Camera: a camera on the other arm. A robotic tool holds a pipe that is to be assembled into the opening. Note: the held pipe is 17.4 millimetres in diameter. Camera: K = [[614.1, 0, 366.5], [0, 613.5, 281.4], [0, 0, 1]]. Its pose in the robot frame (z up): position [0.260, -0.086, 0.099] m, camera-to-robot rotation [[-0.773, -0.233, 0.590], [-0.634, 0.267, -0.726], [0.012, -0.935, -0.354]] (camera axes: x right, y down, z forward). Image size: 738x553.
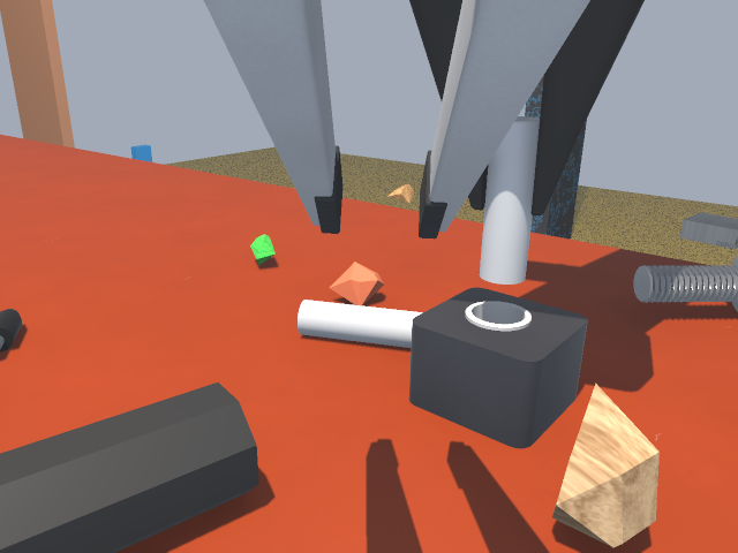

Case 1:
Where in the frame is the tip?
[502, 276]
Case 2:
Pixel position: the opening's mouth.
[498, 313]
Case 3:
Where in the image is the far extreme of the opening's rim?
[499, 303]
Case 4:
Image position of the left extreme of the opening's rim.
[471, 310]
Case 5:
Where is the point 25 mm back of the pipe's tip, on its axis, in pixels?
[508, 213]
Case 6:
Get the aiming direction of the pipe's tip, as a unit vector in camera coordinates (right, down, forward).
[-0.01, 0.94, 0.35]
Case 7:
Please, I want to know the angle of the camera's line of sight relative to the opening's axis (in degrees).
67°
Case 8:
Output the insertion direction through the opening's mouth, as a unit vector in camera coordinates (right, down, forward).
[-0.01, 0.94, 0.35]
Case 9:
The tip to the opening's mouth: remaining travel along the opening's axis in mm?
14.8 mm
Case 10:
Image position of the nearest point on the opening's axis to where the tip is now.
[501, 277]
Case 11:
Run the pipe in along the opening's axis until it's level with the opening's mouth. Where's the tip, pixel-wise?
[498, 311]
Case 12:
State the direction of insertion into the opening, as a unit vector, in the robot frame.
[0.00, 0.00, -1.00]
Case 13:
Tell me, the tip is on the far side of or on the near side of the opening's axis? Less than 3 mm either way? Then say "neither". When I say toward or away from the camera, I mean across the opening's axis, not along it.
neither
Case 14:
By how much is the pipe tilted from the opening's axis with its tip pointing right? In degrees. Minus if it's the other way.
0
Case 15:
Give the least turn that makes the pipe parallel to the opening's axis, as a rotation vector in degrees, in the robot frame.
[0, 0, 0]
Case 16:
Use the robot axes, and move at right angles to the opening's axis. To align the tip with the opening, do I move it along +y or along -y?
+y
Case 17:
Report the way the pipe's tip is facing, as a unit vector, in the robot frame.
[0.00, 0.00, -1.00]
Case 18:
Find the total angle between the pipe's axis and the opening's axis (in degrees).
0°
